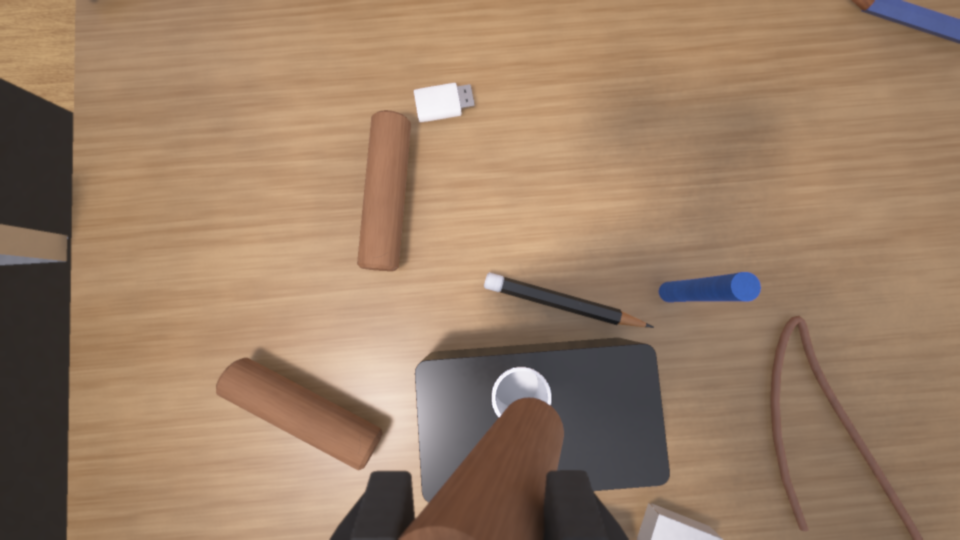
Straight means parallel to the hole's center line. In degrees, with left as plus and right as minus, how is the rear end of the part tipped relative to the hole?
+16°

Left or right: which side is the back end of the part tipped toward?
Left

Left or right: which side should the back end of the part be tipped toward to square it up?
Right

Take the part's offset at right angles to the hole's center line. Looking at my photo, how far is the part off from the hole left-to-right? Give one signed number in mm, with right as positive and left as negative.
-1.3 mm

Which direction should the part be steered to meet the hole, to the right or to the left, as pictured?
It should be steered to the right.
